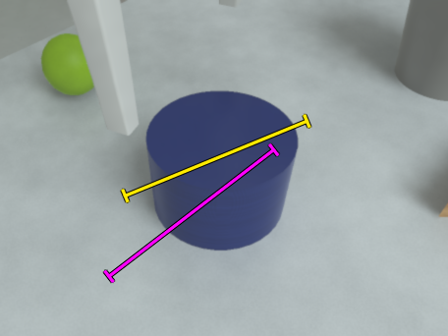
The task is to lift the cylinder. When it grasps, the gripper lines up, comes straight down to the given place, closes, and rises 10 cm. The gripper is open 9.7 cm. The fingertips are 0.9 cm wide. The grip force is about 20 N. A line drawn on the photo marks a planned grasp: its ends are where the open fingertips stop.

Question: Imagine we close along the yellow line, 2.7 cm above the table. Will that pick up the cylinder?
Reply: Yes
